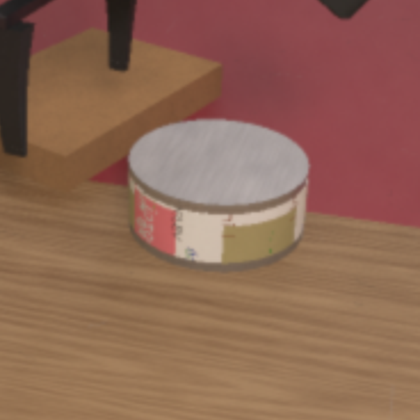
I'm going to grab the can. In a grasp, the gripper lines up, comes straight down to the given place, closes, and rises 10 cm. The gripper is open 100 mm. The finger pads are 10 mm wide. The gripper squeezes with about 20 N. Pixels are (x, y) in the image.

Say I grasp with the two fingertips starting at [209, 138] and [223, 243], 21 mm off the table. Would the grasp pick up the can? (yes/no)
yes
